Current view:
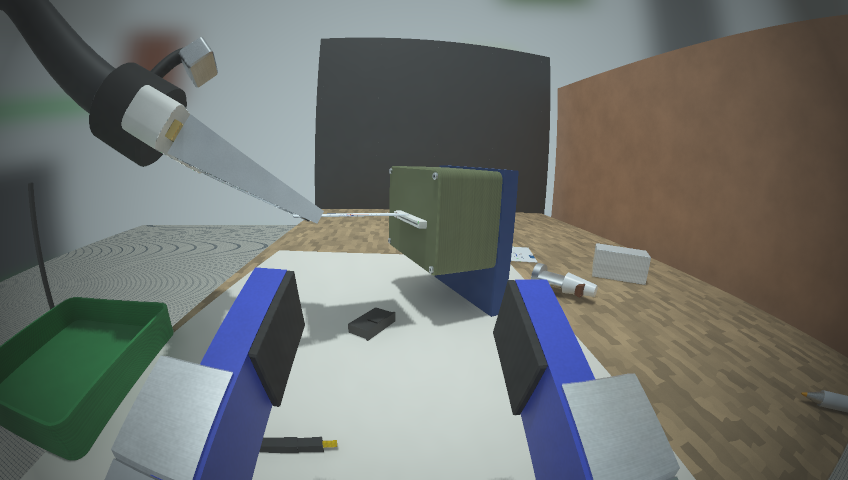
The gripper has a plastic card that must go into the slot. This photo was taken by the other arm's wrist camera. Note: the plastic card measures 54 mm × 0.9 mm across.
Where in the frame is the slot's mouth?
x=405, y=218
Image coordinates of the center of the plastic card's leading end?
x=398, y=214
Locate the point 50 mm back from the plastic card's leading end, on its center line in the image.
x=338, y=214
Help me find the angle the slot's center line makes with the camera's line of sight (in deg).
68°
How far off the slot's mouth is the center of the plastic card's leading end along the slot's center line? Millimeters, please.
11 mm
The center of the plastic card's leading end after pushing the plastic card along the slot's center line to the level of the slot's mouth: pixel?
x=410, y=213
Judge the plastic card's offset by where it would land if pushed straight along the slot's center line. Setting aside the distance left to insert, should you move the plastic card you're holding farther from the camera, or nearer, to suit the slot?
Farther
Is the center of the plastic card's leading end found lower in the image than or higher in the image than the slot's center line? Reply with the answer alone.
higher
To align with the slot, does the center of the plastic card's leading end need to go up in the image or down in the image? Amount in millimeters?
down, 5 mm
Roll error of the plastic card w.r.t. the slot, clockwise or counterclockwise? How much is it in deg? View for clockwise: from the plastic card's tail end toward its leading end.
counterclockwise, 7°
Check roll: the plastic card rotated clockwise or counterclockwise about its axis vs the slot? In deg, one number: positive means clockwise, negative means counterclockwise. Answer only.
-7
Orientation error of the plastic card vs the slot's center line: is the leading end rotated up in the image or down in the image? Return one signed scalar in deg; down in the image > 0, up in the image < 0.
2
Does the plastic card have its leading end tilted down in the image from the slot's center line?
yes
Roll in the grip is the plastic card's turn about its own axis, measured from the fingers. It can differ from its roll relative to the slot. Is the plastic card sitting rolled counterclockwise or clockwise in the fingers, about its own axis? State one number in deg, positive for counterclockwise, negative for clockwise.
-1
